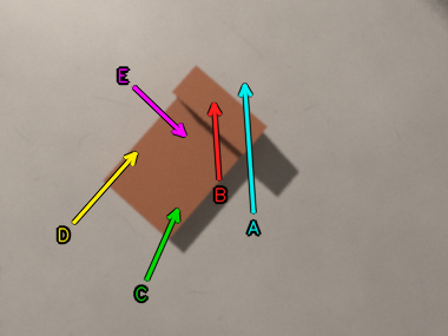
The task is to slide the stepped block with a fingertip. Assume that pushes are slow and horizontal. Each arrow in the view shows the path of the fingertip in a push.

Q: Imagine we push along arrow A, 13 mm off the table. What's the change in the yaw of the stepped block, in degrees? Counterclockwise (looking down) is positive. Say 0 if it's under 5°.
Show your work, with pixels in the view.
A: The push goes from (253, 211) to (244, 85).
In the view, it goes mostly up.
The center of mass is at (193, 144).
The push's line passes right of the center of mass.
Pushing up, right of the center of mass, turns it counterclockwise.
Answer: 45
